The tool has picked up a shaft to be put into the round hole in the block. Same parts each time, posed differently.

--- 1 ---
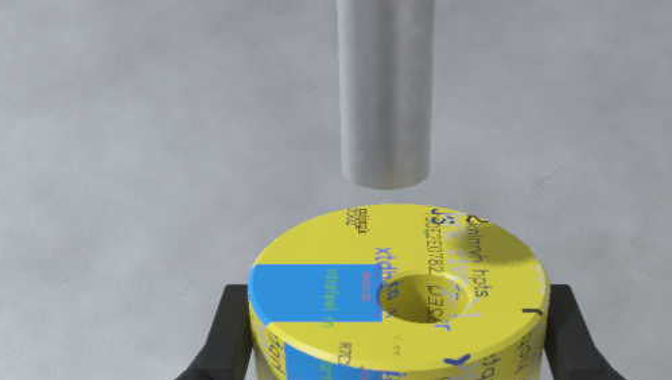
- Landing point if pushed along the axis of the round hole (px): [385, 266]
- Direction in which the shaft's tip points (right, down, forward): [0.00, 0.82, 0.58]

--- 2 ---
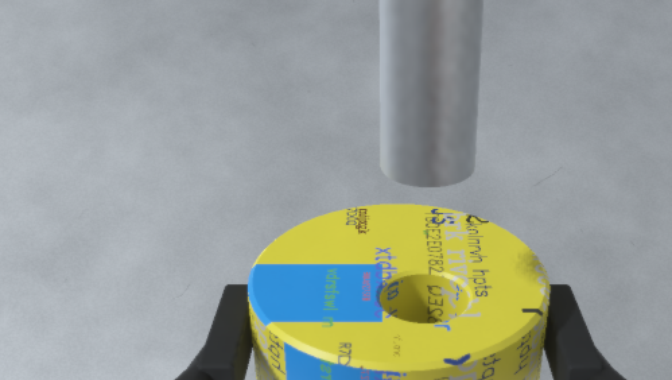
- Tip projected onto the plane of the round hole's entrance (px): [423, 294]
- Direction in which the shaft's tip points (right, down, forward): [0.01, 0.82, 0.58]

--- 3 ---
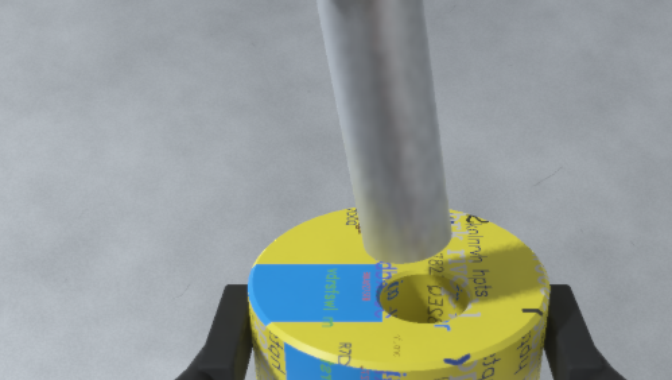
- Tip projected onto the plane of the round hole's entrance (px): [406, 292]
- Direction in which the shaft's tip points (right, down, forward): [0.15, 0.78, 0.61]

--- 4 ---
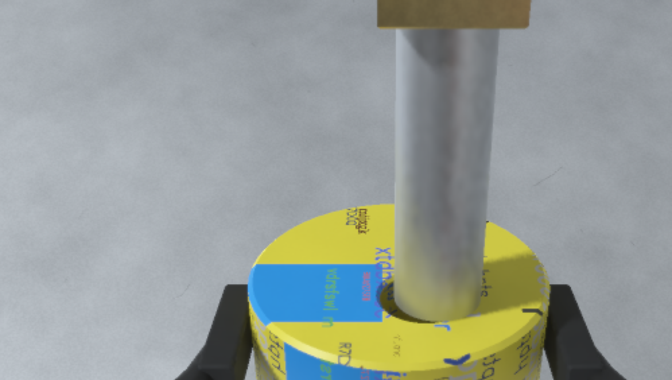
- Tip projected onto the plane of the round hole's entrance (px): [437, 297]
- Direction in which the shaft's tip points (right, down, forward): [0.00, 0.82, 0.58]

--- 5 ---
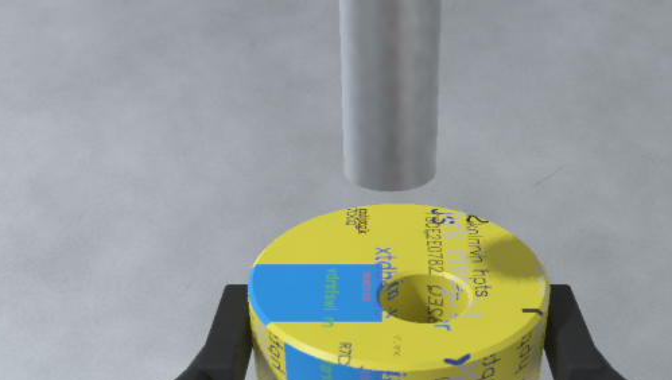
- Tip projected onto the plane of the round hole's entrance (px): [389, 284]
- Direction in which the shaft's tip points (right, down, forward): [0.00, 0.81, 0.58]

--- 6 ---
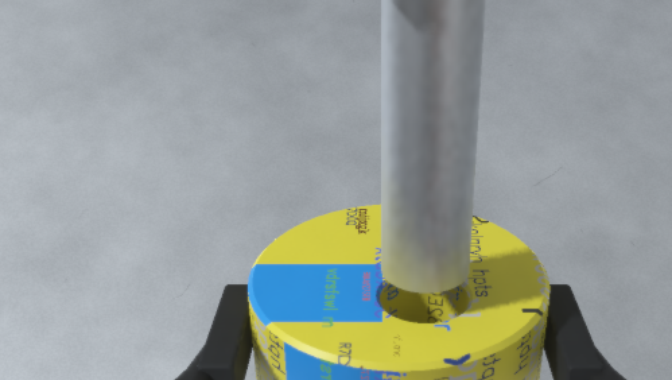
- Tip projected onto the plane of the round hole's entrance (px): [424, 295]
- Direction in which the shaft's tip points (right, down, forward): [0.00, 0.82, 0.58]

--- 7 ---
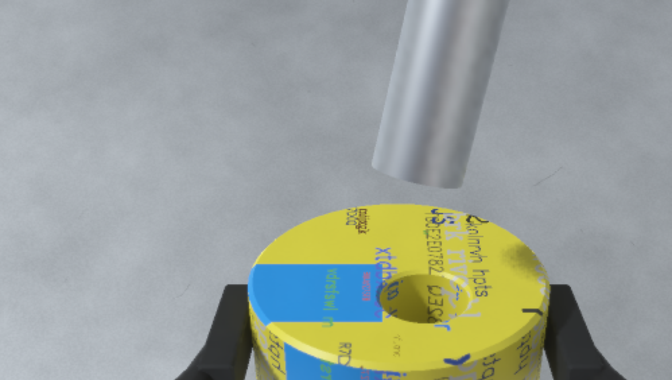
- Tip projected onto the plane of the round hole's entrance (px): [414, 291]
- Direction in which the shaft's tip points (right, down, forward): [-0.22, 0.92, 0.32]
